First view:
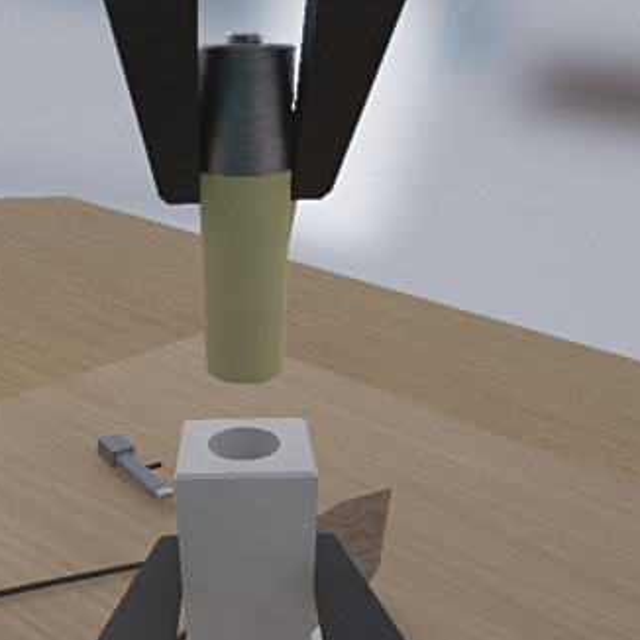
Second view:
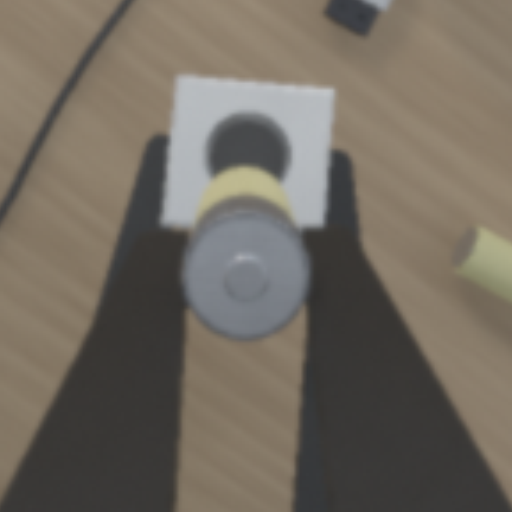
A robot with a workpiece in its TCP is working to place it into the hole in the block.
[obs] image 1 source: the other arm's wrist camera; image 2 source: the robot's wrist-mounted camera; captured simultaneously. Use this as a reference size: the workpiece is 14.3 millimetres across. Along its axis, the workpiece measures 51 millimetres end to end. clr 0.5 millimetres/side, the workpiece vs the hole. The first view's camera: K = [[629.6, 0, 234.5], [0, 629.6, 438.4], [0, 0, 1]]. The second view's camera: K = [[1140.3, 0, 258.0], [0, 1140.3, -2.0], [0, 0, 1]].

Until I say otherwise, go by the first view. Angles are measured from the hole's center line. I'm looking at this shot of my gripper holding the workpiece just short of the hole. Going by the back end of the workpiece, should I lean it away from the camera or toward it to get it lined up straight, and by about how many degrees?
Away from the camera, 6.1°
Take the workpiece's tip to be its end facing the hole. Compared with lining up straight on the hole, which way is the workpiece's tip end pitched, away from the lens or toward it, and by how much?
Away from the lens, 6.1°
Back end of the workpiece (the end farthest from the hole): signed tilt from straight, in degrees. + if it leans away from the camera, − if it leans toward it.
-6.1°
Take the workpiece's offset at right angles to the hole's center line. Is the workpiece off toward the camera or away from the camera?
toward the camera
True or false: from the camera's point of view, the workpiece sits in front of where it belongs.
True
